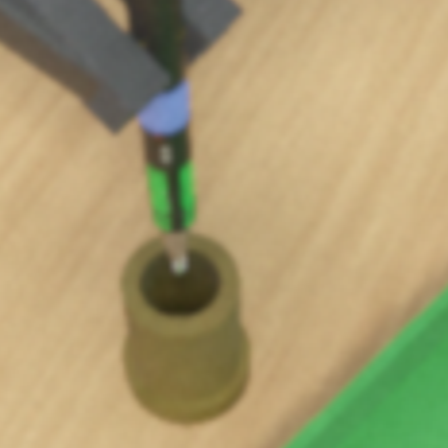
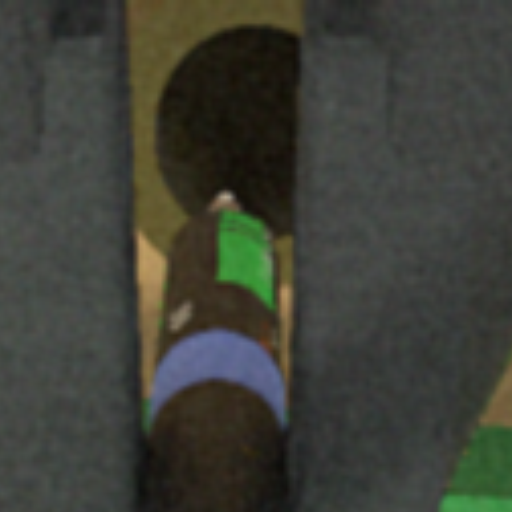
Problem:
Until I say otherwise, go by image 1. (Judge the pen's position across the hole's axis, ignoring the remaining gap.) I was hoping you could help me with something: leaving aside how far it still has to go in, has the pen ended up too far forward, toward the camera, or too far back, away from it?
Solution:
forward
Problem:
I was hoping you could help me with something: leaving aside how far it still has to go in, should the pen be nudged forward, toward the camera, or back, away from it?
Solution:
back
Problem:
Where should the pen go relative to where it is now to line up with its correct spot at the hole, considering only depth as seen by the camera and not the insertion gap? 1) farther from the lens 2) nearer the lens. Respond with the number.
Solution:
1
